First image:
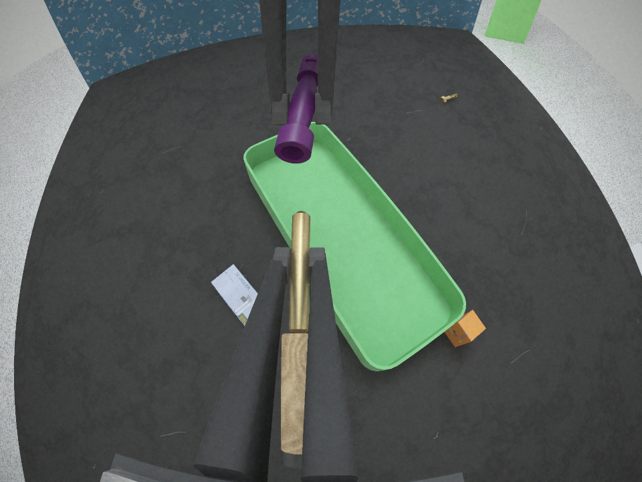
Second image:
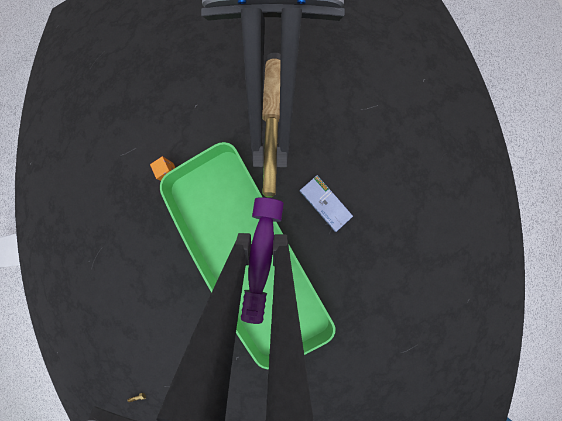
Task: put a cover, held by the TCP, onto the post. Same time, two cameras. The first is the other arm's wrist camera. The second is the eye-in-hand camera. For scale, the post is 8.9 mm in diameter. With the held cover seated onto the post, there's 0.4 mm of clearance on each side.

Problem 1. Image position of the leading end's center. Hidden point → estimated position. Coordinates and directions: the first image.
(292, 153)
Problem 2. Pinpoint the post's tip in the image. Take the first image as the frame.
(301, 213)
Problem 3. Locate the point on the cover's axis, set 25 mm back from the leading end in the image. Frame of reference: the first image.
(301, 110)
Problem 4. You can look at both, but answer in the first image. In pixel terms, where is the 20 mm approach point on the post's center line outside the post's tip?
(302, 179)
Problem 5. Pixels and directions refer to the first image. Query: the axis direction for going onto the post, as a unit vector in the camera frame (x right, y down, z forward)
[0.00, 0.93, -0.37]
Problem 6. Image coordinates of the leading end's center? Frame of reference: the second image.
(269, 200)
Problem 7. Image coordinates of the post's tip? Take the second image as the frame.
(269, 196)
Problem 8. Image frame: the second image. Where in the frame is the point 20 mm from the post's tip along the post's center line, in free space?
(268, 226)
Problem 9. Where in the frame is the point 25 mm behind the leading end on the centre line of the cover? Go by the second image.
(262, 247)
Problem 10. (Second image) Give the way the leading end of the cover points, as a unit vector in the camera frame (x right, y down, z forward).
[0.14, -0.98, 0.17]
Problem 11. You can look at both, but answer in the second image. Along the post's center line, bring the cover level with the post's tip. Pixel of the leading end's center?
(269, 182)
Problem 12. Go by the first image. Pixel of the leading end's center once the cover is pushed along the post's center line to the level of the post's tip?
(291, 172)
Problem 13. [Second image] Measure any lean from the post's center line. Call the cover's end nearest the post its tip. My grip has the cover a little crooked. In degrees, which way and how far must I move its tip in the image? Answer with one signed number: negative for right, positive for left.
7°
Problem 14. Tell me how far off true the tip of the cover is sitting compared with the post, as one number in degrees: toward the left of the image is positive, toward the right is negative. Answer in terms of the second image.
-7°
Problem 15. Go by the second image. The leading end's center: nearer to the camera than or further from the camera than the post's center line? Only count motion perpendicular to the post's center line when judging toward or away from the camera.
nearer
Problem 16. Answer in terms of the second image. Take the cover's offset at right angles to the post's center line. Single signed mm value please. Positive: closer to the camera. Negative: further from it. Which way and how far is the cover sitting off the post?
36
